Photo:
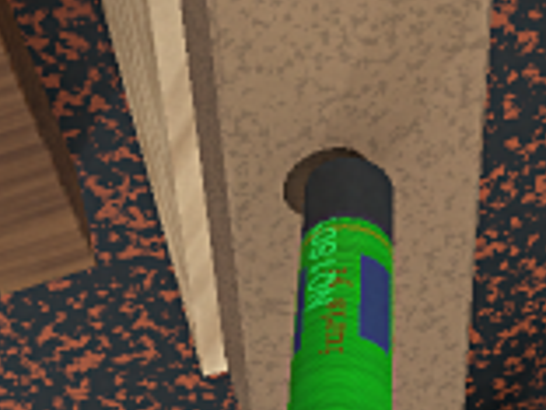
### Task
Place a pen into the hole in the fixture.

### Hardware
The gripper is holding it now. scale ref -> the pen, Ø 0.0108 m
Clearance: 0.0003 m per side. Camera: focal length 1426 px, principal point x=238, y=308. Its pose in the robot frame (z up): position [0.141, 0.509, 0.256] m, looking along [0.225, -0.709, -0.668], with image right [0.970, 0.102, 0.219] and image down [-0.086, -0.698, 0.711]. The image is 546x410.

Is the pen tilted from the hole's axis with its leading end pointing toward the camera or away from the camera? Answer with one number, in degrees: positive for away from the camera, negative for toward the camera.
9

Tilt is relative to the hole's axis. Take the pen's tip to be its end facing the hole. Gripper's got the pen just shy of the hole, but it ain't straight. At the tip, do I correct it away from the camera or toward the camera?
Toward

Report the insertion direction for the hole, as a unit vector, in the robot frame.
[0.00, 0.00, -1.00]

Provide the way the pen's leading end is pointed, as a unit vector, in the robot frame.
[0.30, -0.02, -0.95]

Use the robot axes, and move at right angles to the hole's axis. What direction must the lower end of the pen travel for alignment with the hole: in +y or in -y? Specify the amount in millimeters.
-y, 0.8 mm

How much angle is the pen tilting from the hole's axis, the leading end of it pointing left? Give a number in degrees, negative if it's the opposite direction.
-15

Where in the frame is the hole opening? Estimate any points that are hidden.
x=327, y=183

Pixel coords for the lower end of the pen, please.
x=349, y=187

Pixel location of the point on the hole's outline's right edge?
x=370, y=165

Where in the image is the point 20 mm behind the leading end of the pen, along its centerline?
x=344, y=300

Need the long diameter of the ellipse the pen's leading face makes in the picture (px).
72 px

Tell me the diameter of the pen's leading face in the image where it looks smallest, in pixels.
56 px

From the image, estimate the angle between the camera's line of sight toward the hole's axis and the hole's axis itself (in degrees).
45 deg

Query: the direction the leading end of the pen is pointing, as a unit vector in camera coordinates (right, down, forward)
[0.08, -0.69, 0.72]

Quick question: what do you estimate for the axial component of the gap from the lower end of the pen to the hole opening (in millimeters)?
1.9 mm

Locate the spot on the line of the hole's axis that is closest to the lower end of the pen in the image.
x=331, y=193

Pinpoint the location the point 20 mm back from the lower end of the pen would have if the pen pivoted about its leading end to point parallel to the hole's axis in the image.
x=397, y=304
